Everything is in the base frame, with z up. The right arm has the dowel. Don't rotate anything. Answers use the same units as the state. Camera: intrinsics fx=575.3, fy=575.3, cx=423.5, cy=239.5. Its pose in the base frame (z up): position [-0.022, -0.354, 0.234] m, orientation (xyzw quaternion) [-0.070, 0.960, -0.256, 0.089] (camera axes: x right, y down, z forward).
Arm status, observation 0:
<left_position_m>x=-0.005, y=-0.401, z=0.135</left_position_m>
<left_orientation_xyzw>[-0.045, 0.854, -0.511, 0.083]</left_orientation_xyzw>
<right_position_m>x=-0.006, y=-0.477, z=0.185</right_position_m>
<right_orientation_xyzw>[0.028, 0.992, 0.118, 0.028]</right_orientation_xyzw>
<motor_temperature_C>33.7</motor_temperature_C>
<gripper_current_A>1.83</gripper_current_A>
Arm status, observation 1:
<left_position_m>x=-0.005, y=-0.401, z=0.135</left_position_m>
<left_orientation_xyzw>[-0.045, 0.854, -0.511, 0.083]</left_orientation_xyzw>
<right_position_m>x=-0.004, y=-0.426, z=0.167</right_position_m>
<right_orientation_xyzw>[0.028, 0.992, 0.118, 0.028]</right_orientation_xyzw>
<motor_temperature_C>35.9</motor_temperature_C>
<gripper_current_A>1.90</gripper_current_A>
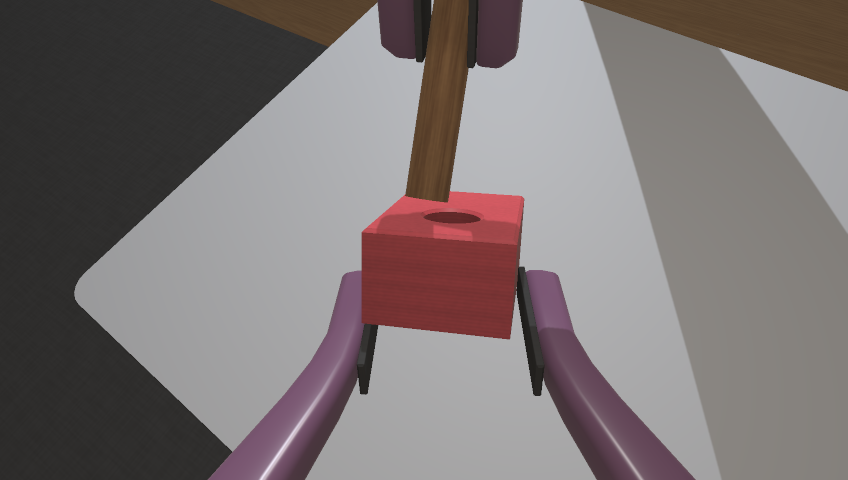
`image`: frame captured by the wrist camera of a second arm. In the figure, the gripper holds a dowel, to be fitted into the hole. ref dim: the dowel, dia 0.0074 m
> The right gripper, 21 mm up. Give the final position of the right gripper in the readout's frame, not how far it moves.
x=-0.004, y=-0.426, z=0.188

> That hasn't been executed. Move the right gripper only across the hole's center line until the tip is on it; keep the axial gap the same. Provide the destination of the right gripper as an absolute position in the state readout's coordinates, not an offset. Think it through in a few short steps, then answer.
Now at x=-0.004, y=-0.426, z=0.167
Move by x=-0.004, y=-0.001, z=-0.001
x: -0.004 - 0.004 = -0.008
y: -0.426 - 0.001 = -0.427
z: 0.167 - 0.001 = 0.166
So: x=-0.008, y=-0.427, z=0.166

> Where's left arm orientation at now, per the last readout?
[-0.045, 0.854, -0.511, 0.083]
